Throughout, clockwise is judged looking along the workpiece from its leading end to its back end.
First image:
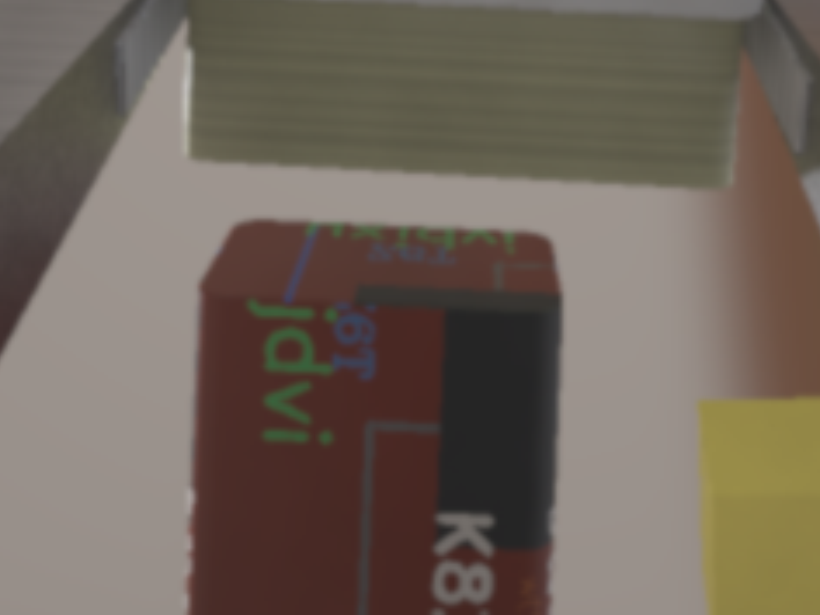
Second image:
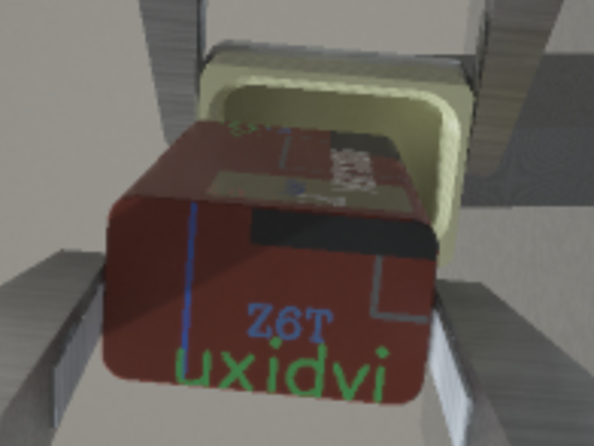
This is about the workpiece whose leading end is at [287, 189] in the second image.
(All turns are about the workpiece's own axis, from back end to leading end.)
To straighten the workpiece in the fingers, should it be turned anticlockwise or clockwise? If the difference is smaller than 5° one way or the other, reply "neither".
neither
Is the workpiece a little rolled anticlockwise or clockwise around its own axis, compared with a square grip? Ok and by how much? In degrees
0°
